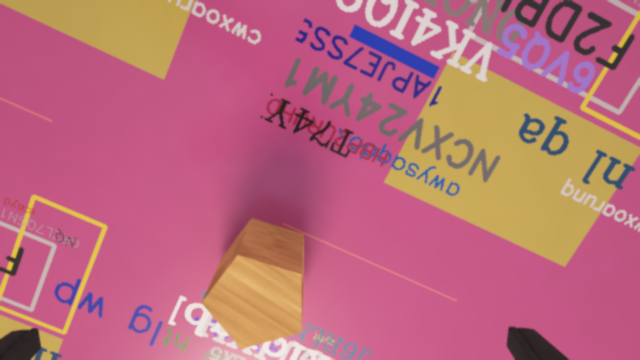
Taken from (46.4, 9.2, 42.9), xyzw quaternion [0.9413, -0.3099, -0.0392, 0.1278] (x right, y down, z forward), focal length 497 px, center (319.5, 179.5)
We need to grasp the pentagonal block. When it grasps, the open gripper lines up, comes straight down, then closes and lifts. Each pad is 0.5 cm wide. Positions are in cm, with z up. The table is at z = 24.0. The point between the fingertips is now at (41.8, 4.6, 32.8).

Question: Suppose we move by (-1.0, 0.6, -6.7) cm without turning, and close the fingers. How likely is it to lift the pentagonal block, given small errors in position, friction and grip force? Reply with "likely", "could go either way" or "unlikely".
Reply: unlikely

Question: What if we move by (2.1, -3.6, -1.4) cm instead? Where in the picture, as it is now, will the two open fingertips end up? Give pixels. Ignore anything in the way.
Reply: (223, 359) and (623, 358)

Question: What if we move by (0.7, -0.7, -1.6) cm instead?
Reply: (111, 308) and (521, 307)

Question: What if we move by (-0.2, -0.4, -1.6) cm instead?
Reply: (76, 316) and (484, 315)
